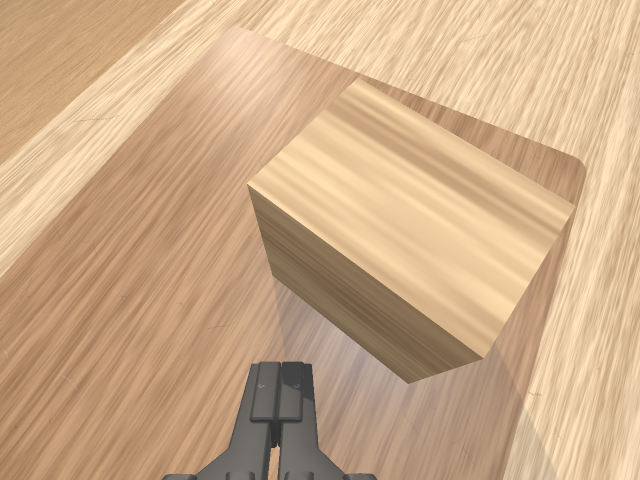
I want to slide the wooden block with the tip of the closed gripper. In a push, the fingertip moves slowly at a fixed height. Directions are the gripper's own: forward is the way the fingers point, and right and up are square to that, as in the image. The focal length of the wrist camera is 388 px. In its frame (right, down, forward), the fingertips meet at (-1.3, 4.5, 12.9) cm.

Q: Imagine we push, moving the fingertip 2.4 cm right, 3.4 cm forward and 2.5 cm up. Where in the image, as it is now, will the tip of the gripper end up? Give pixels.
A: (349, 258)

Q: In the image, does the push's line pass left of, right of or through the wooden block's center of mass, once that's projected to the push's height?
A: Left of it

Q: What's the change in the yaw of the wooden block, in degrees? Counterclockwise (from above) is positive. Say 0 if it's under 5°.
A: -8

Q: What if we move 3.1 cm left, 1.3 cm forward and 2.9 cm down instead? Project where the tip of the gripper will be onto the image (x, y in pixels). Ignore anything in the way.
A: (209, 400)

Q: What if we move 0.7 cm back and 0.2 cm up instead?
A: (280, 387)

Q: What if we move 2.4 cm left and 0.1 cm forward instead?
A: (211, 372)
